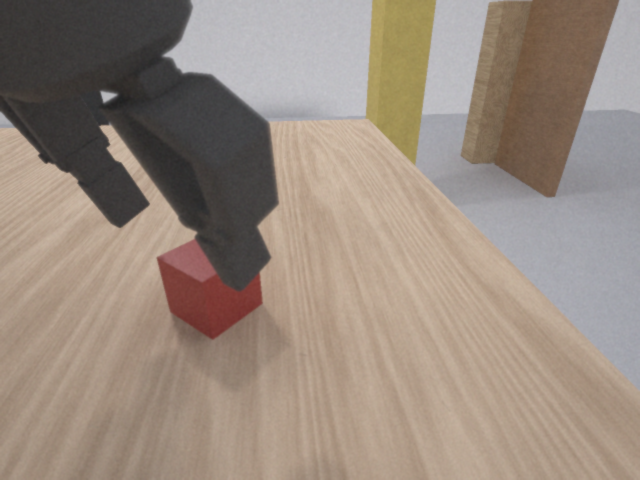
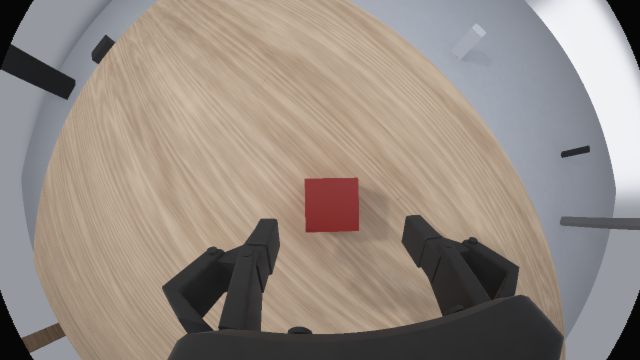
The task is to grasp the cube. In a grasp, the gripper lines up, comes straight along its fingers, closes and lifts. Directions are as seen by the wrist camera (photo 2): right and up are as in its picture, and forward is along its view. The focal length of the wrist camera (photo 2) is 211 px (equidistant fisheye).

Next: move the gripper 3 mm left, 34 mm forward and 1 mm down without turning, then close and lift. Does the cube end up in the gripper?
Yes

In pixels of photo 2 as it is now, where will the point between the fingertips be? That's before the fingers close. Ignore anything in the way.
[333, 222]

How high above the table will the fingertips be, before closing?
15 mm
